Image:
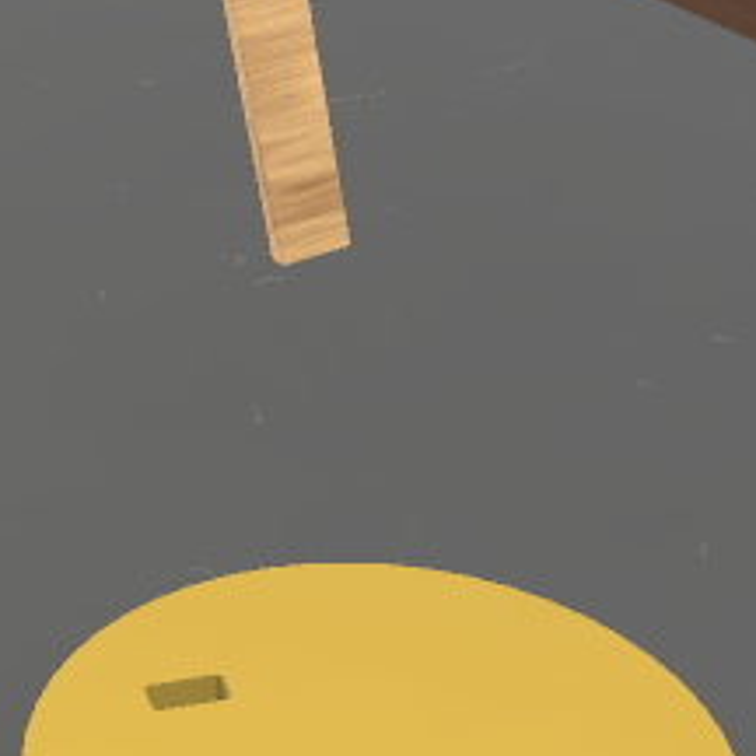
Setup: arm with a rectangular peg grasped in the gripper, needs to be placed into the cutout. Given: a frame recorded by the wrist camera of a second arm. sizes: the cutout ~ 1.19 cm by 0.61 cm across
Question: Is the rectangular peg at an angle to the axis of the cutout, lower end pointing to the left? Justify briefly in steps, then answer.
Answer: Lower end at (311, 253)
30 mm back along its center line: (273, 42)
If it were straight, that would be at (326, 45)
The difference has a component of 53.0 px to the left
At about 7.42 px/mm, that's 53.0 / 7.42 = 7.1 mm
Its tail end leans asin(7.1 / 30) = 14° that way, so its lower end points to the right
Final answer: No
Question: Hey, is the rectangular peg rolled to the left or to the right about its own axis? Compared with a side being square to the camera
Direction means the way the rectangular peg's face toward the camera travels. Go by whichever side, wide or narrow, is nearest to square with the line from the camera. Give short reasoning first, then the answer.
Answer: Across its lower end, its midline runs from (277, 263) to (345, 242)
Square to the camera, that would run from (275, 260) to (347, 245)
So it's rolled about 16° to the right
Final answer: Right
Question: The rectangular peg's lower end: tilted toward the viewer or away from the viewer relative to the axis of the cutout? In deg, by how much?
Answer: Toward, 7°
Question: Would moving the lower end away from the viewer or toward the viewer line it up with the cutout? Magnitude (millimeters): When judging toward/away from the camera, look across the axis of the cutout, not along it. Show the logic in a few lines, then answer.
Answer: Lower end at (311, 253), cutout at (188, 692)
Gap along the axis ≈ 49.4 mm
Pushed straight in, it lands at (290, 543)
Its miss has a component of 153.6 px away from the viewer
Scale that way ≈ 3.81 px/mm
Offset = 153.6 / 3.81 = 40.3 mm
Final answer: Toward, 40.3 mm
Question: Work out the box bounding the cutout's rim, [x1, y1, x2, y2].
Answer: [142, 673, 234, 711]
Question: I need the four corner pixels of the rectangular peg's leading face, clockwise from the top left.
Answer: (272, 259), (340, 238), (351, 246), (282, 267)
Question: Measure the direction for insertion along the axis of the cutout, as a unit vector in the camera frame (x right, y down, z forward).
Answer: [-0.01, 0.79, 0.62]
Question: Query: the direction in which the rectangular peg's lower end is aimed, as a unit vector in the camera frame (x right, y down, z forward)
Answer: [0.22, 0.84, 0.49]
